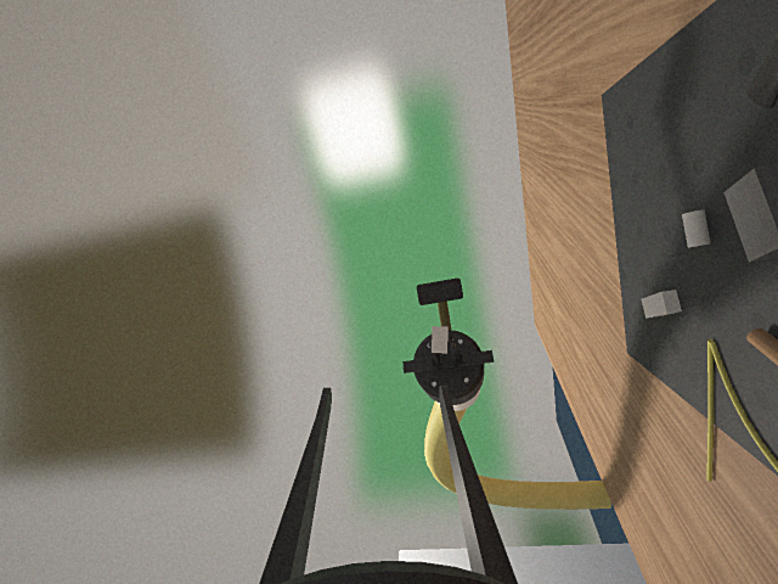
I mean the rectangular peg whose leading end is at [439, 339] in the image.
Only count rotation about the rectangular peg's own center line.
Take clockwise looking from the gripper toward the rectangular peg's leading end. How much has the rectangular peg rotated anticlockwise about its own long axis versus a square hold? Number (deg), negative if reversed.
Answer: 11
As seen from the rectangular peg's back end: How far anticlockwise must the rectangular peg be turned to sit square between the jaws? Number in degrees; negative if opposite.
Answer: -11
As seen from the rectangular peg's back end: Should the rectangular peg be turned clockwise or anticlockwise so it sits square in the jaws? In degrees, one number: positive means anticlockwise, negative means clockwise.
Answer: -11
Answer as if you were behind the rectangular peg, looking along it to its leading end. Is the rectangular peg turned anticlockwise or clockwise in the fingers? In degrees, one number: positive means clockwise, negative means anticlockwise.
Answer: -11
